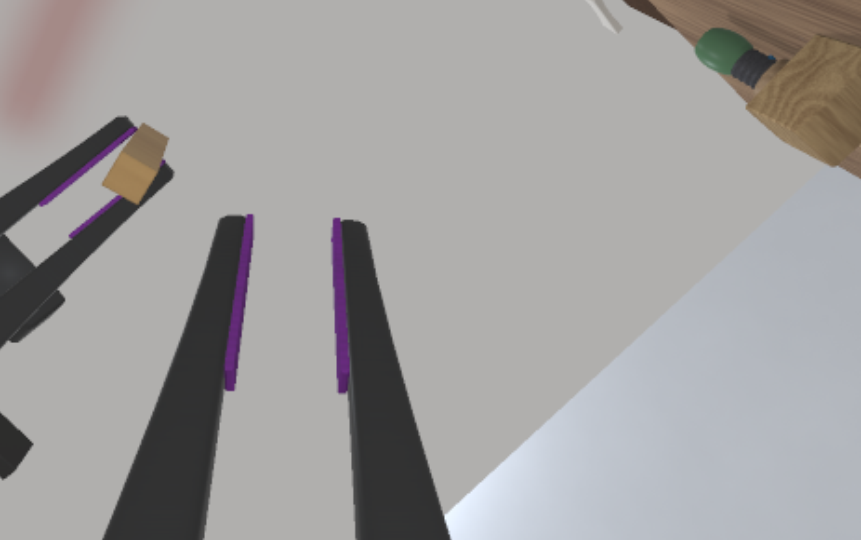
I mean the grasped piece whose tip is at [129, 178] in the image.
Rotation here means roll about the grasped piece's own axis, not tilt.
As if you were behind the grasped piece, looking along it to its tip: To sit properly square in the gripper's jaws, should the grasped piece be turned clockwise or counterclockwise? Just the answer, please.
Counterclockwise
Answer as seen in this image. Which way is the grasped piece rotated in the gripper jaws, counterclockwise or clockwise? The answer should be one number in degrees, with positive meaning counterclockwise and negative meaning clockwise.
19
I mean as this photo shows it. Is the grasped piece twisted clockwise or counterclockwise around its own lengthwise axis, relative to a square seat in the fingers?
Counterclockwise
